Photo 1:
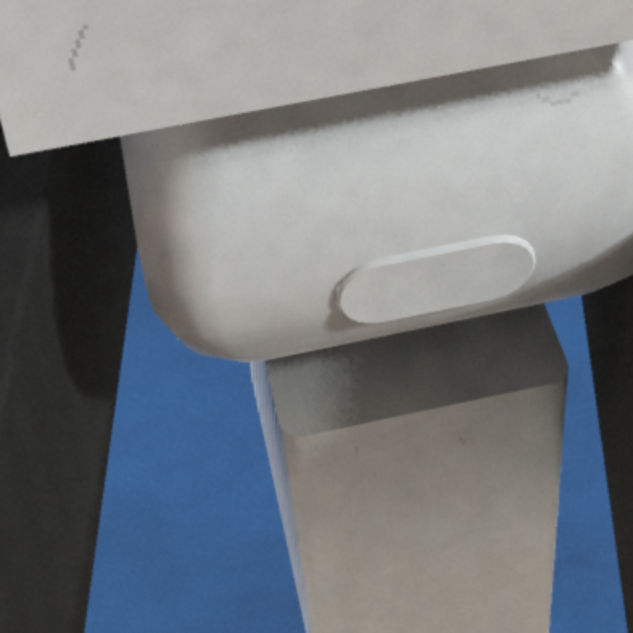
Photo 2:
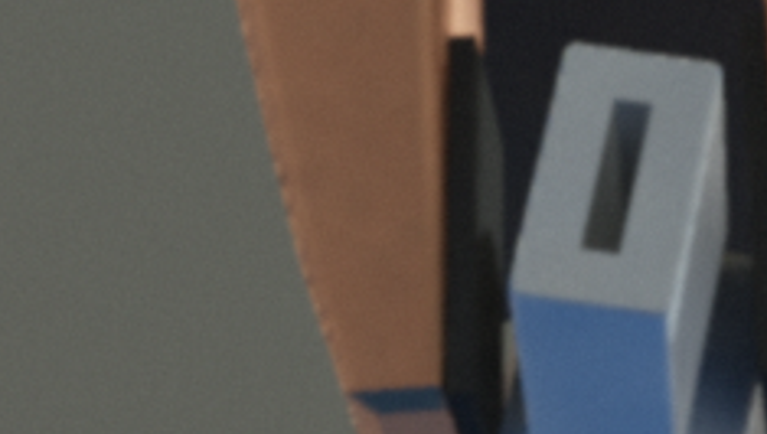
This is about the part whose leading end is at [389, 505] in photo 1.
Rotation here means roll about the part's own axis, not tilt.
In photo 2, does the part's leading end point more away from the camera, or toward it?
Toward

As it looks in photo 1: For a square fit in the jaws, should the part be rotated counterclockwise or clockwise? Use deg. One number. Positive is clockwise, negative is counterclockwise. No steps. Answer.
+12
